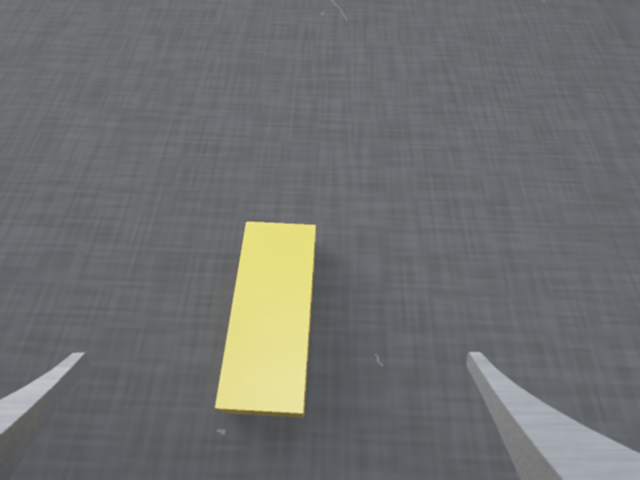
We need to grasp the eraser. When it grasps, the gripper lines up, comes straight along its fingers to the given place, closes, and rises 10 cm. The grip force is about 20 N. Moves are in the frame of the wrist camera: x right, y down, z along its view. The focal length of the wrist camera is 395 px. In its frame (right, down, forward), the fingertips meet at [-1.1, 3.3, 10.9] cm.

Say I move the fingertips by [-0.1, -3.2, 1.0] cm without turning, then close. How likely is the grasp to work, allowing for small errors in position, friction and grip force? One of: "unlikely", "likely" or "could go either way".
unlikely
